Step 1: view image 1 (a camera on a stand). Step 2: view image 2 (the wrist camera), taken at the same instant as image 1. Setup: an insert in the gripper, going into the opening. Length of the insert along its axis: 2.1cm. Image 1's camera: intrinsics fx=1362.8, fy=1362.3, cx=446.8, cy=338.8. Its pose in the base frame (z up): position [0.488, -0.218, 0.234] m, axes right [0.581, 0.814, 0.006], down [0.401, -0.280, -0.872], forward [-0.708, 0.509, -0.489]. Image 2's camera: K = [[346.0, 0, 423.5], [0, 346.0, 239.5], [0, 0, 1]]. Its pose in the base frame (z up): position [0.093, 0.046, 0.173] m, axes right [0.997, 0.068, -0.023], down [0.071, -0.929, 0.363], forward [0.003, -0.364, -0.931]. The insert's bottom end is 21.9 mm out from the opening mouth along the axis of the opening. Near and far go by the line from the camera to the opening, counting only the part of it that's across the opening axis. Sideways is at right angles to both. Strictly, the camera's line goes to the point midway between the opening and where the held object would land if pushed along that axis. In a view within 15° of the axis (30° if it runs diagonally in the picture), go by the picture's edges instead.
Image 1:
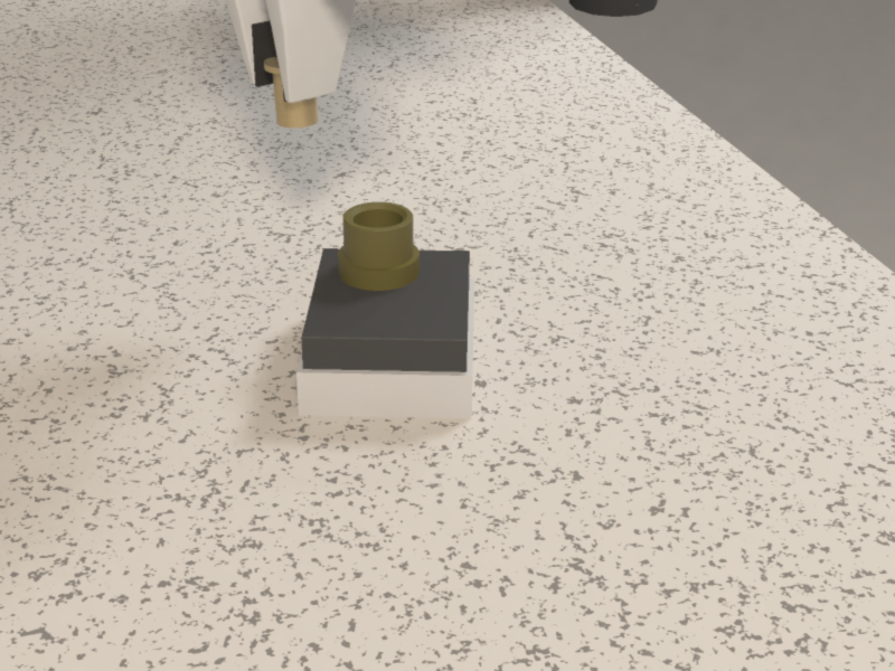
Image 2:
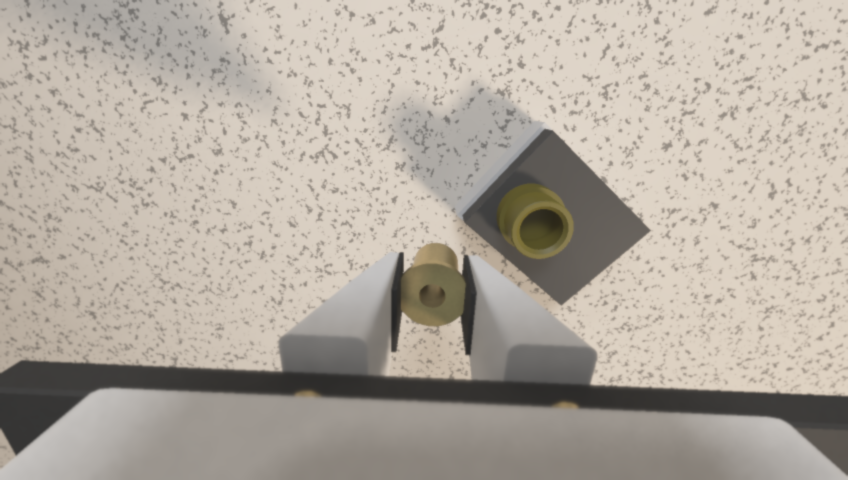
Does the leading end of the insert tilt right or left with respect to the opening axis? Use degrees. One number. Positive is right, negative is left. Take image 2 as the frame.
3
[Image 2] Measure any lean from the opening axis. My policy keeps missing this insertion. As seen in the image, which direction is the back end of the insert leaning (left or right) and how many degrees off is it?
Left, 3 degrees
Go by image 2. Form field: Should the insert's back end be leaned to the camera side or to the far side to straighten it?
The back end should be leaned 2° to the far side.
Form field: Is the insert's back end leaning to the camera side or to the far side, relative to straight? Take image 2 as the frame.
The back end leans 2° to the camera side.
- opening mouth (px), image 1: (377, 215)
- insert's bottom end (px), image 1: (297, 121)
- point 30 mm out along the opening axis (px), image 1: (376, 129)
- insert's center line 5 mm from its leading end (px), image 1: (296, 107)
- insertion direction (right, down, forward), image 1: [-0.01, 0.87, 0.49]
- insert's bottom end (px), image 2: (436, 263)
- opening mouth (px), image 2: (542, 231)
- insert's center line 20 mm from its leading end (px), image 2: (432, 294)
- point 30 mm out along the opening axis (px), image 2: (572, 265)
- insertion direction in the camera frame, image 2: [0.02, -0.36, 0.93]
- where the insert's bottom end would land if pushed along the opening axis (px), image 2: (435, 239)
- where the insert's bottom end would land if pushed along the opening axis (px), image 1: (300, 181)
